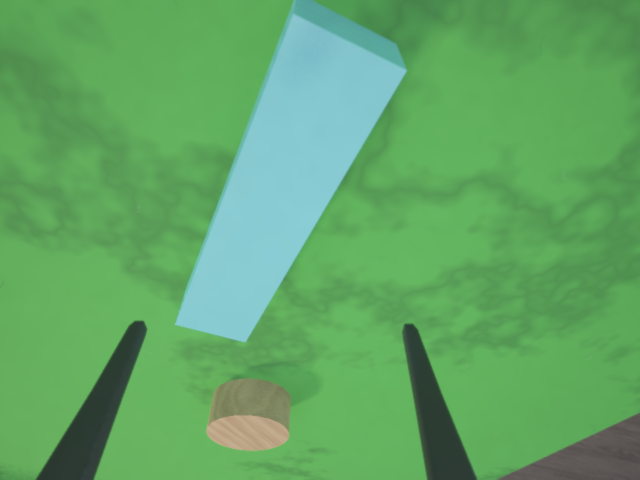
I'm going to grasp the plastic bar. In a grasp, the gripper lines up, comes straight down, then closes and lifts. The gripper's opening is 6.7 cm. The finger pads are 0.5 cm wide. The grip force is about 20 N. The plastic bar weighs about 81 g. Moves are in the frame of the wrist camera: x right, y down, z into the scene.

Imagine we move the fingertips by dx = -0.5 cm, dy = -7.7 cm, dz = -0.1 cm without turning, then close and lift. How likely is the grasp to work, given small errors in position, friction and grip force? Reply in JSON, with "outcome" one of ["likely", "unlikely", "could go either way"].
{"outcome": "unlikely"}

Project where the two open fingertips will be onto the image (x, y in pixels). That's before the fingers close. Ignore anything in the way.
[124, 27] and [384, 32]
